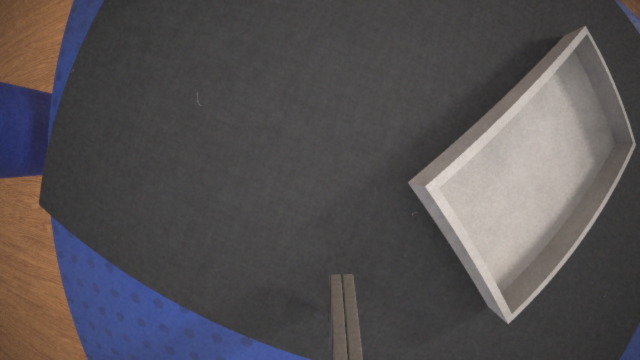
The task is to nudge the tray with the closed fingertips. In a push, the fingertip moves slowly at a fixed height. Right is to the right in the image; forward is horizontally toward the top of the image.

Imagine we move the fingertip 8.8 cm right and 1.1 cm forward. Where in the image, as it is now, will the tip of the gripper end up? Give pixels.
(515, 250)

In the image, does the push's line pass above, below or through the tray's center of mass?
Below it

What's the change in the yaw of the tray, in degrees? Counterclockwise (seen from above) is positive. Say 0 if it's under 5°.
12
